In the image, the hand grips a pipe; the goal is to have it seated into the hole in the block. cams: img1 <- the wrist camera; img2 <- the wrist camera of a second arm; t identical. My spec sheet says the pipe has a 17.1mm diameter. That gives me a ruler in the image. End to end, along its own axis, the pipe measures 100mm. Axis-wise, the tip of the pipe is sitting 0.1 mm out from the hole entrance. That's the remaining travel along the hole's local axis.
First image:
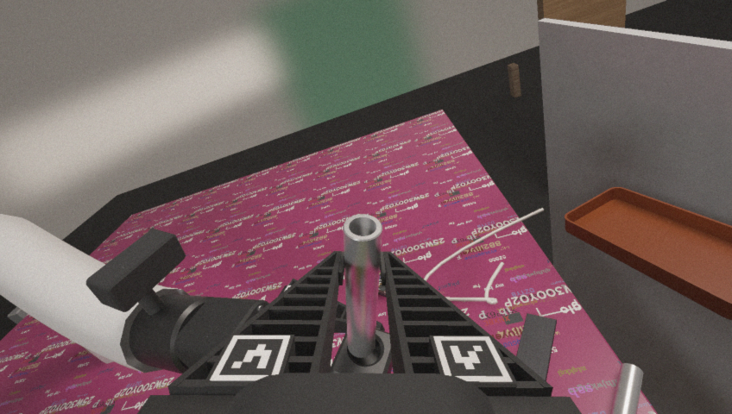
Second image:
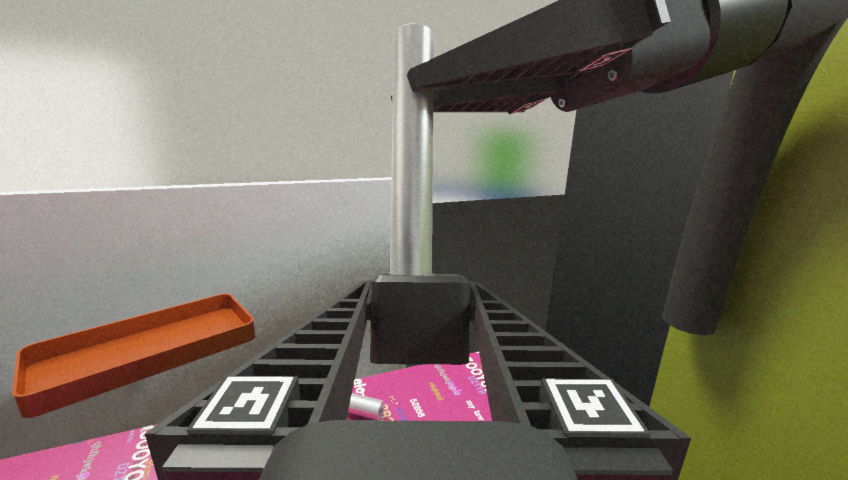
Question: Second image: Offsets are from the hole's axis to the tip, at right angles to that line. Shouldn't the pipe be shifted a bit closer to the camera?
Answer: No
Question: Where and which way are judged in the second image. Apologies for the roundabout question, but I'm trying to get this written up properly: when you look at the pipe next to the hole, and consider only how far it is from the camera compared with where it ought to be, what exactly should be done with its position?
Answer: Move it farther from the camera
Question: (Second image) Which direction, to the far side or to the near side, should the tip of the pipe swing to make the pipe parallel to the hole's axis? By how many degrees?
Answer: 0 degrees
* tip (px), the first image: (361, 344)
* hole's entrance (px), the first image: (365, 348)
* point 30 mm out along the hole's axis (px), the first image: (366, 321)
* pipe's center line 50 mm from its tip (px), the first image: (361, 296)
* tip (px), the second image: (410, 274)
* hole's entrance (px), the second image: (414, 274)
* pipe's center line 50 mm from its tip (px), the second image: (412, 153)
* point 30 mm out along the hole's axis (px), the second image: (415, 202)
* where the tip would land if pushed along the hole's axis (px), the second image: (410, 274)
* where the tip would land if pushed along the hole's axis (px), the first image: (361, 344)
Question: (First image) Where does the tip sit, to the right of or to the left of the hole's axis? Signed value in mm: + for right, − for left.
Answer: -3
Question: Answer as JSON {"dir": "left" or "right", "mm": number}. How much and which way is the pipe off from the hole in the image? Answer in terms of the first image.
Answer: {"dir": "left", "mm": 3}
